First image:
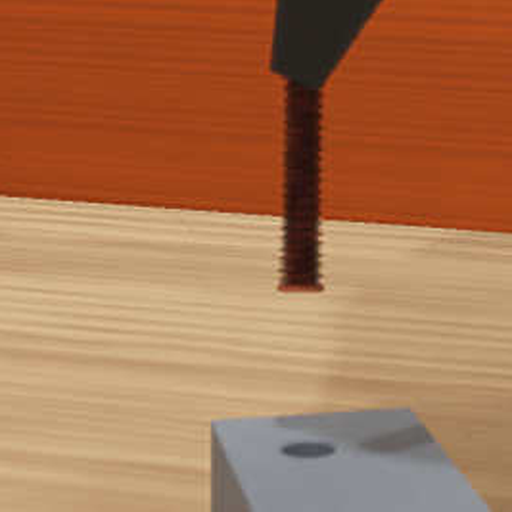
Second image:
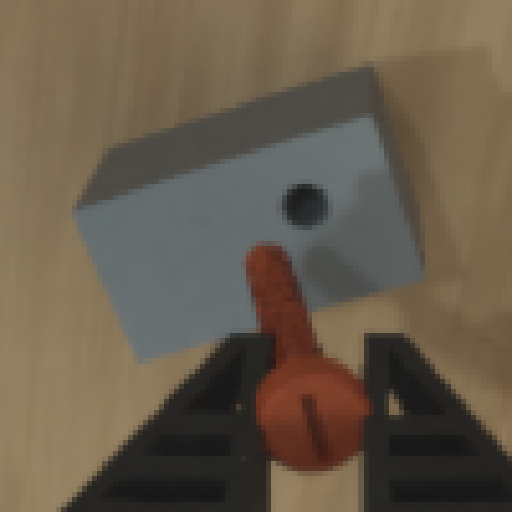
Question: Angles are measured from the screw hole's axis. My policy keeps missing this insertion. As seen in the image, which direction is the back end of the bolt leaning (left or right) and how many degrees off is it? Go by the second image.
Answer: Right, 11 degrees

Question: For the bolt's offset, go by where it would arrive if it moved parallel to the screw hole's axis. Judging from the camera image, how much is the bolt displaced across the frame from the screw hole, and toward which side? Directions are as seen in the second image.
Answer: 3 mm toward the left

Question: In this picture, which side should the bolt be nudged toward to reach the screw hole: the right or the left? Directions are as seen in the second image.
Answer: It should be nudged toward the right.

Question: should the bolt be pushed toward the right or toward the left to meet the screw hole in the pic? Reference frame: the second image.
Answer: toward the right

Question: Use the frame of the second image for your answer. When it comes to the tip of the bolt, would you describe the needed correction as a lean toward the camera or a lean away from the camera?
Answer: Toward
